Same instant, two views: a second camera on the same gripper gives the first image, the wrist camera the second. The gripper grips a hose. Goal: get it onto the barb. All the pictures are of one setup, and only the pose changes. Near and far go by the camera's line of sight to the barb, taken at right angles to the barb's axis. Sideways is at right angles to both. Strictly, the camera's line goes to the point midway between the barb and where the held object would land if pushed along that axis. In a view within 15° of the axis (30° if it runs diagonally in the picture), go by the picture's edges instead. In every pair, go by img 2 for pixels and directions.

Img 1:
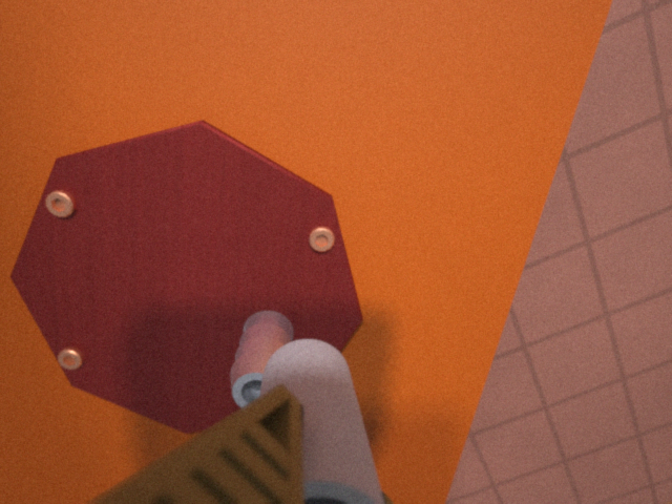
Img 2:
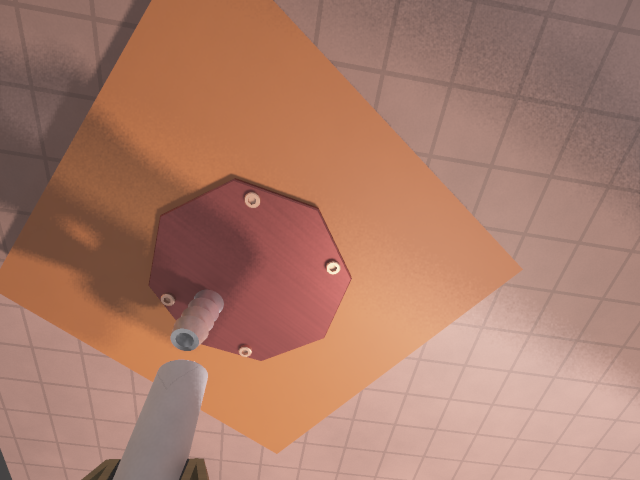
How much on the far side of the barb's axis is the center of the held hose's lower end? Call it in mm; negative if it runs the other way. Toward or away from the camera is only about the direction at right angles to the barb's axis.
11.5

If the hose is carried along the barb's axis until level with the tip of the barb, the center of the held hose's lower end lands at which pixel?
[188, 366]

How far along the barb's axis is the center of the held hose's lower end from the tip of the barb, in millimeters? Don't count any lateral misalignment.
4.2 mm

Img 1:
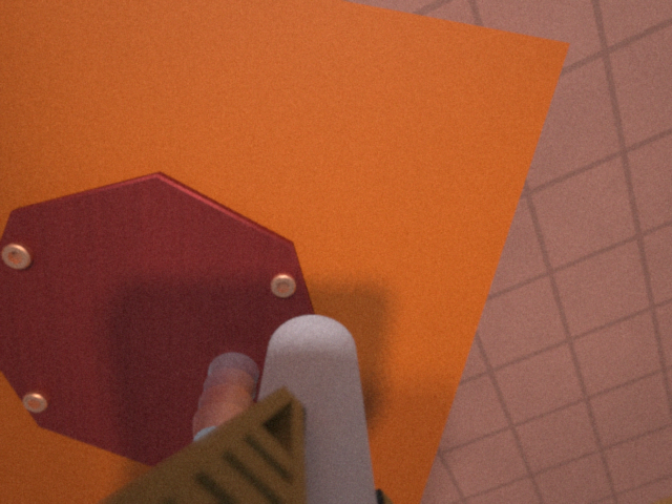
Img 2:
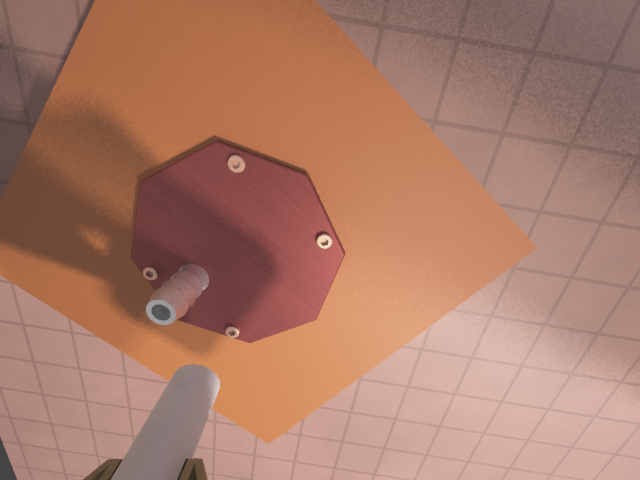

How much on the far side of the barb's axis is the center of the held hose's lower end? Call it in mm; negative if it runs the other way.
20.8

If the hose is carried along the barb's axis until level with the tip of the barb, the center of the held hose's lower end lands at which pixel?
[197, 380]

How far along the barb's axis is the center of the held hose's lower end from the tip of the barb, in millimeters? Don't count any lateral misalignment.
0.5 mm

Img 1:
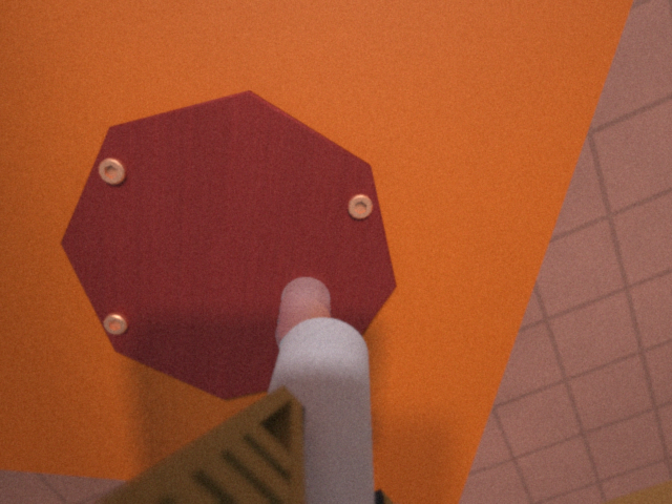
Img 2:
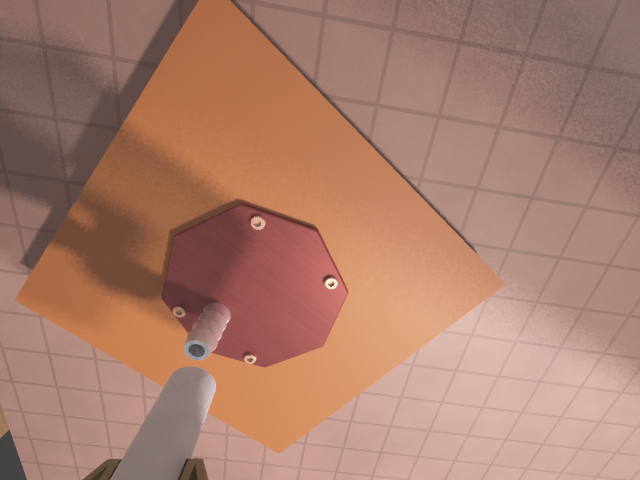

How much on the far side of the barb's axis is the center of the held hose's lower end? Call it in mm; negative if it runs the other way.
5.3

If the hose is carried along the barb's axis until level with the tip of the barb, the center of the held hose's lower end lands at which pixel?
[203, 363]

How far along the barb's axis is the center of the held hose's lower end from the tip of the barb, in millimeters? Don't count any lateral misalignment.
10.8 mm

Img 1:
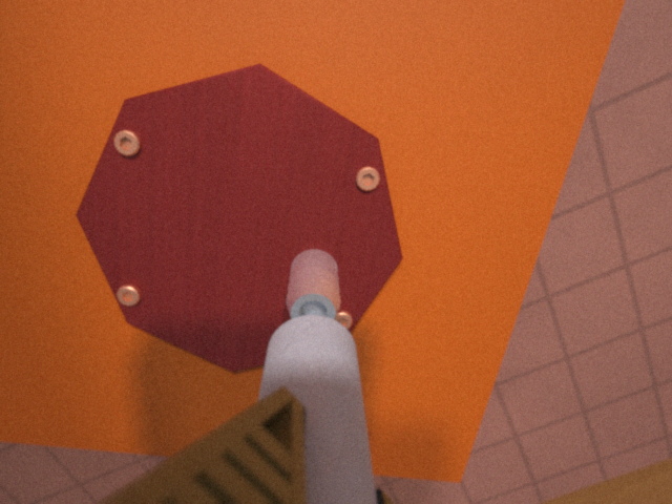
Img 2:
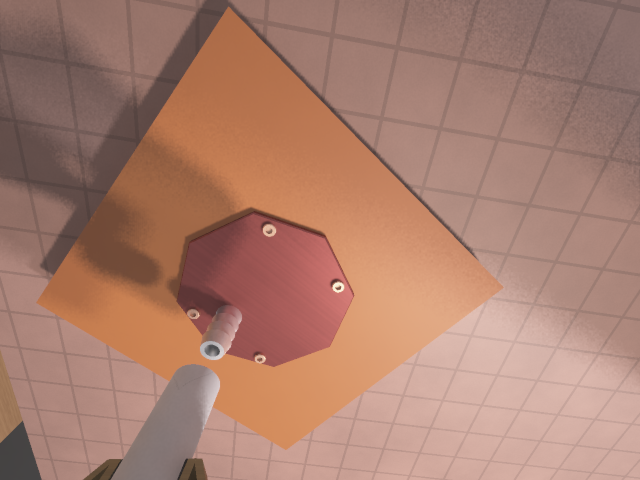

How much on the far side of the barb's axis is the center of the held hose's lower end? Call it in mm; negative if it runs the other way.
0.0

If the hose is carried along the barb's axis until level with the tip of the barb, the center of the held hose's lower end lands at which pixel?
[212, 350]

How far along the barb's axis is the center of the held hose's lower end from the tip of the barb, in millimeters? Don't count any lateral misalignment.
16.6 mm
